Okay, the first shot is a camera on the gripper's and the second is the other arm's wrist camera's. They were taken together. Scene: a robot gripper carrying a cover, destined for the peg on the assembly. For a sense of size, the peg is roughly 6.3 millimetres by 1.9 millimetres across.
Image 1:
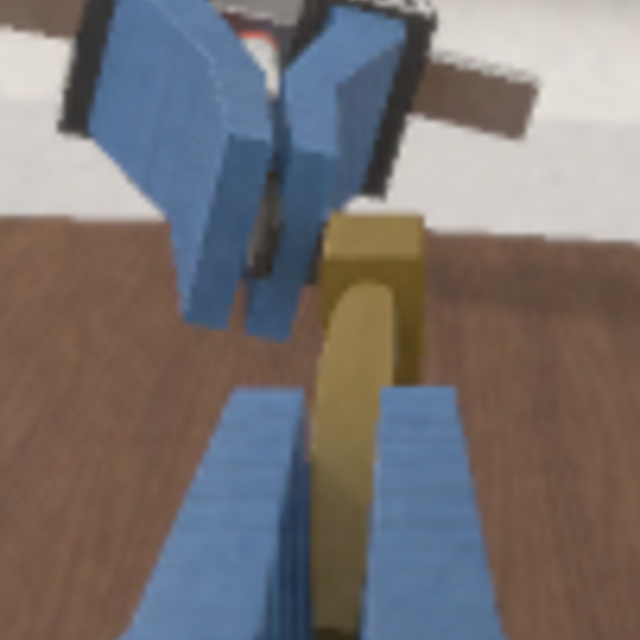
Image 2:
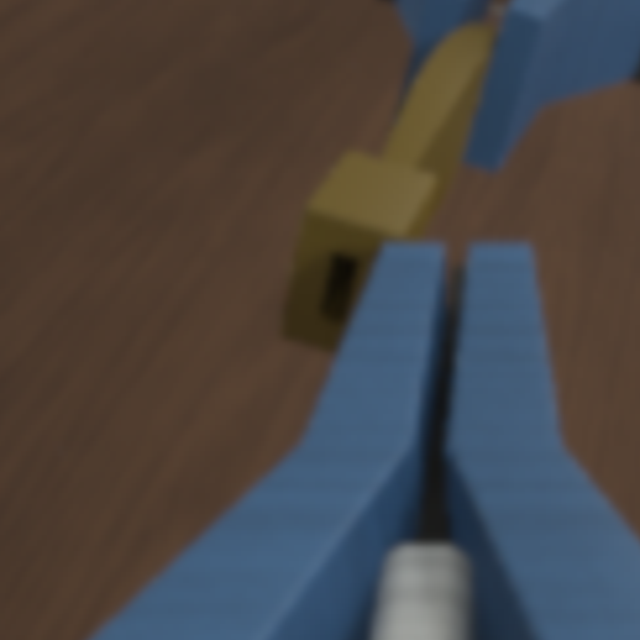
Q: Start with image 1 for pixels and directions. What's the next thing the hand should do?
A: Tilt the cover's back end 7° to the right and 4° away from the viewer, pivoting on its leading end. Turn it 15° clockwise, as seen from its back end. Move the cover 10 mm to the left and 4 mm toward the viewer. Then guide it straight on.

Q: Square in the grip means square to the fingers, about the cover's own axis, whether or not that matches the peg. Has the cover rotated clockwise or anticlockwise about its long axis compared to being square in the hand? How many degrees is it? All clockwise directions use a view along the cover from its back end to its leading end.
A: clockwise, 1°
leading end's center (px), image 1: (377, 275)
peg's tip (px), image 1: (266, 251)
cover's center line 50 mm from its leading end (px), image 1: (352, 522)
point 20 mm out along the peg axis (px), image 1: (275, 338)
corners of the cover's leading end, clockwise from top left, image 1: (329, 209), (424, 210), (423, 339), (331, 338)
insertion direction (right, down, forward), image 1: [-0.12, -0.57, 0.82]
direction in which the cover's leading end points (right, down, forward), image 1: [0.01, -0.53, 0.85]
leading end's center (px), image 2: (338, 288)
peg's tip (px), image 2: (465, 296)
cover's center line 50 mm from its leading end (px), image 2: (453, 102)
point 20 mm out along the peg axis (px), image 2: (475, 207)
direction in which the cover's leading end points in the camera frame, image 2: [-0.15, 0.52, -0.84]
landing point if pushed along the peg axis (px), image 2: (337, 294)
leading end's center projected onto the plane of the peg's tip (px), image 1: (376, 271)

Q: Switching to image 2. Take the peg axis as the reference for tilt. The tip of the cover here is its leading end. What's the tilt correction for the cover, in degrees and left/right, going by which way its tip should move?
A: 8° right

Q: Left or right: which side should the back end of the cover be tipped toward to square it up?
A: Left
